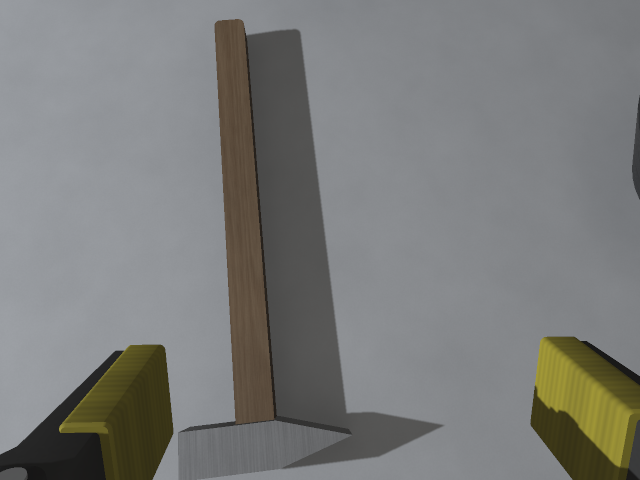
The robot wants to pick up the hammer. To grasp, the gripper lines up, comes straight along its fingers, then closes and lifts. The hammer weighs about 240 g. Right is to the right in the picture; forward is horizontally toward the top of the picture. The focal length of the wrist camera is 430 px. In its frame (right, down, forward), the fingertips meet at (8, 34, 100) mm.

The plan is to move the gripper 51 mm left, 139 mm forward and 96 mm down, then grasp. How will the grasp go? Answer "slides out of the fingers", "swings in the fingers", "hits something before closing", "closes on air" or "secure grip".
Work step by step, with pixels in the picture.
Open fingertips: (156, 106) and (315, 105)
Their height above the table: 35 mm
Way in: clear.
Between the pads: nothing. They close 16 mm short of it.
Answer: closes on air

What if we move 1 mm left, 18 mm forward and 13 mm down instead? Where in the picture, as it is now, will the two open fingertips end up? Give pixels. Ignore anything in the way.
(186, 316) and (496, 310)

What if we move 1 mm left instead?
(166, 390) and (530, 382)
